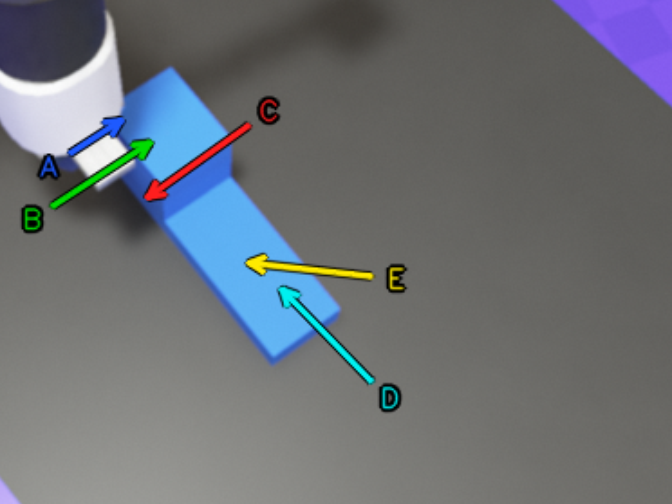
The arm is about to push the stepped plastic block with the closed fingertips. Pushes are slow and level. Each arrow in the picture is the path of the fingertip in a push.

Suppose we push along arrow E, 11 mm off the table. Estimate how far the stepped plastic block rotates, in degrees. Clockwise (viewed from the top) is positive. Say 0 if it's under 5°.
18
